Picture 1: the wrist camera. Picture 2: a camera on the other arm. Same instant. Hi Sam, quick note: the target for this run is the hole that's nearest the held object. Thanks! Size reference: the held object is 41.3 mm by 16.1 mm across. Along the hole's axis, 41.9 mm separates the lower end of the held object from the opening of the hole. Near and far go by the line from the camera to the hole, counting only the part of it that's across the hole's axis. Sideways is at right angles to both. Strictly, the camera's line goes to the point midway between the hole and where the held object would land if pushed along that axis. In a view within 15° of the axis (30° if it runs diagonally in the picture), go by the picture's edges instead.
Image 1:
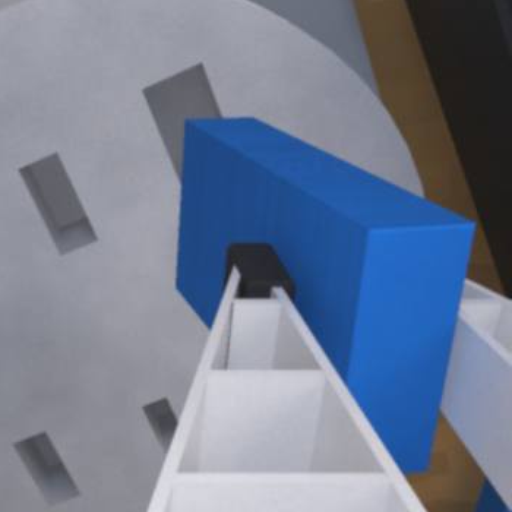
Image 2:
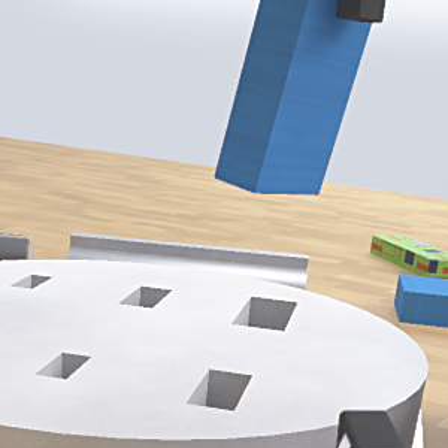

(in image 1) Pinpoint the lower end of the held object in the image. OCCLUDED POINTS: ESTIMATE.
[212, 204]
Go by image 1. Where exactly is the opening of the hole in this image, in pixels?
[198, 145]
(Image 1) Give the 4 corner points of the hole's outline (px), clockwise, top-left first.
[141, 89], [201, 62], [252, 197], [195, 221]
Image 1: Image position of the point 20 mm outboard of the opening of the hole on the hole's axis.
[211, 167]
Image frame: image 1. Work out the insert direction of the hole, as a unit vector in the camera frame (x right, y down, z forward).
[0.00, -0.43, 0.90]
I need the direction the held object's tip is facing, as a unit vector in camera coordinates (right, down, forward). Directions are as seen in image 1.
[-0.16, -0.36, 0.92]
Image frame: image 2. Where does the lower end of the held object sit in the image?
[268, 187]
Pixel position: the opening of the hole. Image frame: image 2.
[266, 312]
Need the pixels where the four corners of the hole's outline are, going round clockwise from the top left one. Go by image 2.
[251, 296], [298, 302], [284, 331], [231, 324]
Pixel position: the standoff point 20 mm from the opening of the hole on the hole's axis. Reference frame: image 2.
[273, 255]
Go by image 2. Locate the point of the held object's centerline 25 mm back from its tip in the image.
[290, 109]
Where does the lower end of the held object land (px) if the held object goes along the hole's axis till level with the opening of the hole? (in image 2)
[254, 311]
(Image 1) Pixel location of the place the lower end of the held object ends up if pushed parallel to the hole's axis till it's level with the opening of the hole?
[185, 152]
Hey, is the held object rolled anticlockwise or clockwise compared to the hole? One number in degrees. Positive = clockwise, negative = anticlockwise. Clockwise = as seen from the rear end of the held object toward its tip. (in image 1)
+25
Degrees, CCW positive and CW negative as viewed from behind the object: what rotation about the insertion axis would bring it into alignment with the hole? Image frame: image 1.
25°
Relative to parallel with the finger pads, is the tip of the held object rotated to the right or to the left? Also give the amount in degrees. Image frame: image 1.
9° left
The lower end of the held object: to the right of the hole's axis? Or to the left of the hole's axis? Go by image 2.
Left
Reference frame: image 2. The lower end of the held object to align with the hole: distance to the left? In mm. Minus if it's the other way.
-4
